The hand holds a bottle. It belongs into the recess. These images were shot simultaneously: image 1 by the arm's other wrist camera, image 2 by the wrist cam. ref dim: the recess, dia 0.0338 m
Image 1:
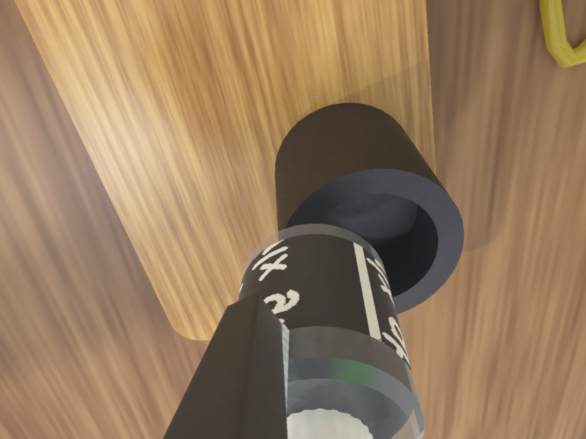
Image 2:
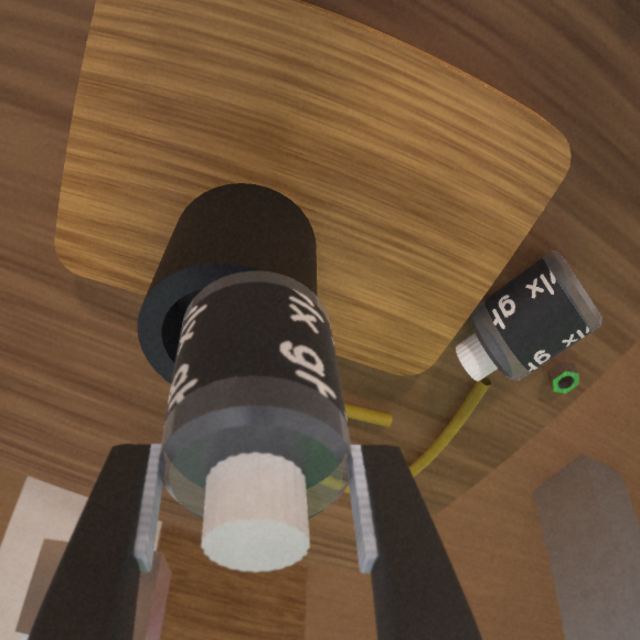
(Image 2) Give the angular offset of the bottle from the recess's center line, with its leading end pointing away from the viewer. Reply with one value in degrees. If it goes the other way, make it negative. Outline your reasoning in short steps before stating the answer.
If it were straight, the bottle would be seen about 39° from end-on
It's seen about 37° from end-on
Its tail end leans 39 - 37 = 2° toward the viewer, so its leading end points away from the viewer
Answer: +2

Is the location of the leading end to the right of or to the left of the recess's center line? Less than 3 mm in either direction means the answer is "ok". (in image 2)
right

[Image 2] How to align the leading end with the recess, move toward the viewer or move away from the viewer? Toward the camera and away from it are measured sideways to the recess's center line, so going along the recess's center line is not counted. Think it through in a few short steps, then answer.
Image 2: leading end at x=256, y=329, recess at x=226, y=341
Image 1: leading end at x=313, y=280, recess at x=371, y=252
Let g be the gap along the axis, d the offset away from image 2's camera, and s the offset to the right in image 2
s ≈ 6.6 mm
In image 2 it looks -3.8 mm out along the axis: 0.65 g + 0.76 d - 0.03 s = -3.8
In image 1 it looks -14.7 mm across the axis (right is positive): 1.0 d - 0.05 s = -14.7
Solving: g = 11.3 mm, d = -14.4 mm
Answer: away

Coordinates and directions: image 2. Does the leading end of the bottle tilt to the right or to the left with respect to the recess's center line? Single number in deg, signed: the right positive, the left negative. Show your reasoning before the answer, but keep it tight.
Leading end at x=256, y=329
50 mm back along its center line: x=255, y=524
If it were straight, that would be at x=230, y=529
The difference has a component of 23.0 px to the right
At about 6.38 px/mm, that's 23.0 / 6.38 = 3.6 mm
Its tail end leans asin(3.6 / 50) = 4° that way, so its leading end points to the left
Answer: -4
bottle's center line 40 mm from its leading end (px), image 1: x=319, y=432
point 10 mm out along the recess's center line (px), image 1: x=380, y=277
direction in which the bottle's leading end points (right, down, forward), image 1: [0.02, -0.48, 0.87]
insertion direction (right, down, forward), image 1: [-0.06, -0.53, 0.85]
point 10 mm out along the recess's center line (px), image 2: x=221, y=367
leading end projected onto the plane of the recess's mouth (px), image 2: x=260, y=300
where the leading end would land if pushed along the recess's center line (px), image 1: x=309, y=252

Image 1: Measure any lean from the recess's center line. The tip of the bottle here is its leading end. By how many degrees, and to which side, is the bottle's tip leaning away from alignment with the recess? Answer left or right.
3 degrees, right

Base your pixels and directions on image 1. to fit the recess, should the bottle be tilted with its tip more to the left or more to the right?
left
